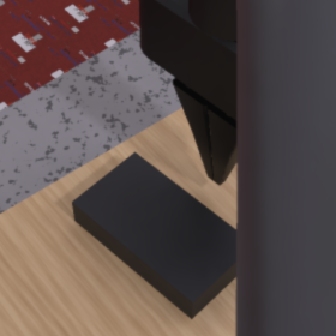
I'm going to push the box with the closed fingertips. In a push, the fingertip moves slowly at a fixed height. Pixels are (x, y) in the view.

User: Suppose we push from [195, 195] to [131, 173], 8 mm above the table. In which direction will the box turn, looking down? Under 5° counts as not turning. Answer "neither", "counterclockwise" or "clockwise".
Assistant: counterclockwise
